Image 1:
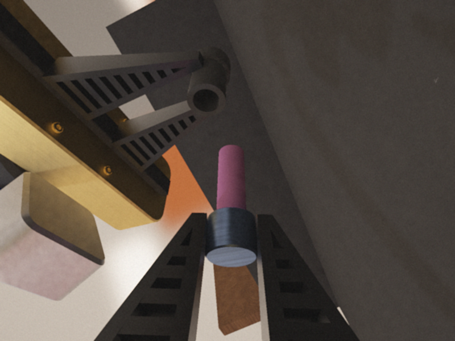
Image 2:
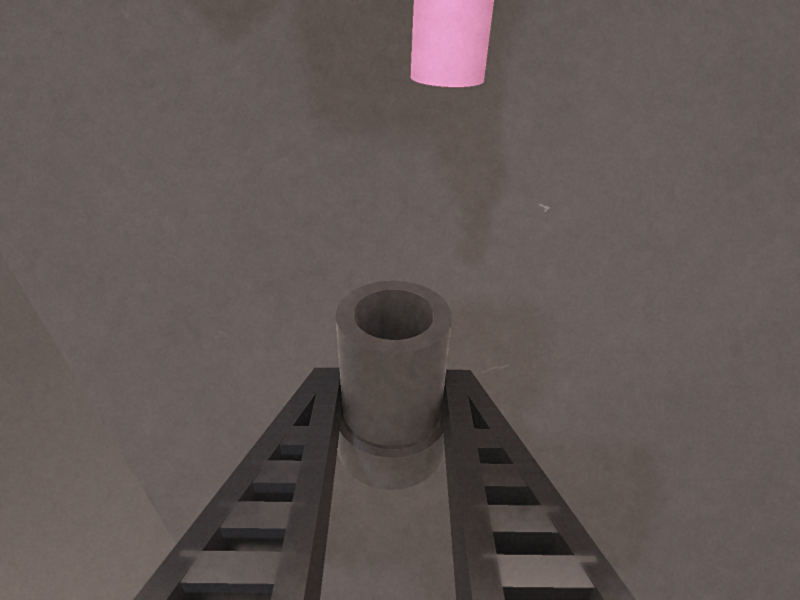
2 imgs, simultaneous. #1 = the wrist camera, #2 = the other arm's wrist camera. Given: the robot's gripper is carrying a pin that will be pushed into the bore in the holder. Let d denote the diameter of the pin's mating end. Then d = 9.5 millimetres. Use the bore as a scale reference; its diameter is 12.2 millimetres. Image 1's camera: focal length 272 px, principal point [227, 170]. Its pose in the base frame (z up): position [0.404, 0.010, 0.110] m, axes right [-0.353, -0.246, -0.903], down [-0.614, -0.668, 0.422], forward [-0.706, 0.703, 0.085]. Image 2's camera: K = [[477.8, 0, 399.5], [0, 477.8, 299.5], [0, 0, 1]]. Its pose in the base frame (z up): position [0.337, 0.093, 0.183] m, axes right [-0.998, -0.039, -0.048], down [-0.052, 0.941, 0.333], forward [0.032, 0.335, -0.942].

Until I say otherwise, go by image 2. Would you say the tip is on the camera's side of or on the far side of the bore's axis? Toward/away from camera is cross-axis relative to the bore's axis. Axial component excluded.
Far side
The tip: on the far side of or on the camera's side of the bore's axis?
Far side
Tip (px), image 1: [231, 153]
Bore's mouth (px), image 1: [206, 101]
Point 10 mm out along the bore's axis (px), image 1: [204, 115]
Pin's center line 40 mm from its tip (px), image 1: [231, 255]
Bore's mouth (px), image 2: [393, 313]
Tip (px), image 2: [447, 78]
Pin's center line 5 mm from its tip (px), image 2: [450, 35]
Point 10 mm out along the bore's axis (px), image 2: [395, 256]
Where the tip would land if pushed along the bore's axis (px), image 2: [432, 276]
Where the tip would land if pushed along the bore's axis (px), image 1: [232, 104]
